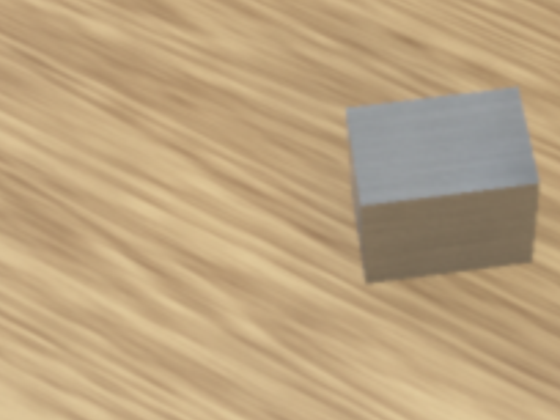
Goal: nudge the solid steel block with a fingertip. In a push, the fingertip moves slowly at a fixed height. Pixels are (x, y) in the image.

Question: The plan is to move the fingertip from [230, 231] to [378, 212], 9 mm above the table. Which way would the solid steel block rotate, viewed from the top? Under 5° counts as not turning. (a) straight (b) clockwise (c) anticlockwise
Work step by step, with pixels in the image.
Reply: In the image, it goes mostly right.
The center of mass is at [440, 186]. Projected to the push's height, it's at [440, 204].
The push's line passes through the center of mass.
Pushing right, through the center of mass, slides it with almost no turn.
Answer: a
